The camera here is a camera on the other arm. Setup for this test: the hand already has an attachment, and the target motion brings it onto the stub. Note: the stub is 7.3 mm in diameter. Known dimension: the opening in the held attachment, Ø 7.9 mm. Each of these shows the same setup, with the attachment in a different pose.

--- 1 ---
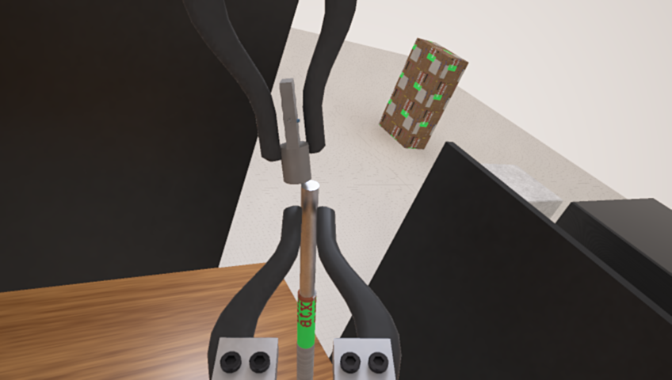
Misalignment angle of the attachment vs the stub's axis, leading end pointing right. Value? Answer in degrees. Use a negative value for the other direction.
7
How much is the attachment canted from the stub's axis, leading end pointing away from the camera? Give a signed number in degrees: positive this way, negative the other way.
-12
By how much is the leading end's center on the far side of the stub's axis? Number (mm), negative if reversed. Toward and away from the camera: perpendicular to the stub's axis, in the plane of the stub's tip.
0.9
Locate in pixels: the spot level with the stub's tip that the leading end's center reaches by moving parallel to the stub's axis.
(297,183)
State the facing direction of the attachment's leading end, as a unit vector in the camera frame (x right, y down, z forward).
[0.07, 0.93, 0.36]

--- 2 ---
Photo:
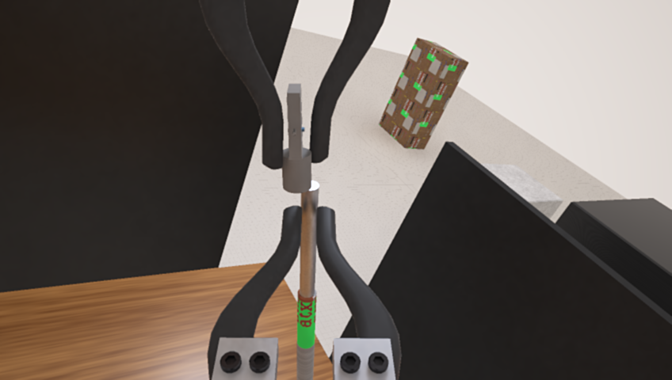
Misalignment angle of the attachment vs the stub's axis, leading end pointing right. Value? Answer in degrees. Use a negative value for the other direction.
2
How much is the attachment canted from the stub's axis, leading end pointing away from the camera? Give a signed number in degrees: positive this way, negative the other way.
-5
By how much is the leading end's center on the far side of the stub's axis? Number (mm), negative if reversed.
-4.2
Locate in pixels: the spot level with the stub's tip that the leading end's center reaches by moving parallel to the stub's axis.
(297,190)
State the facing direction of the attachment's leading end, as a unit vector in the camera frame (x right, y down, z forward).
[-0.01, 0.88, 0.47]
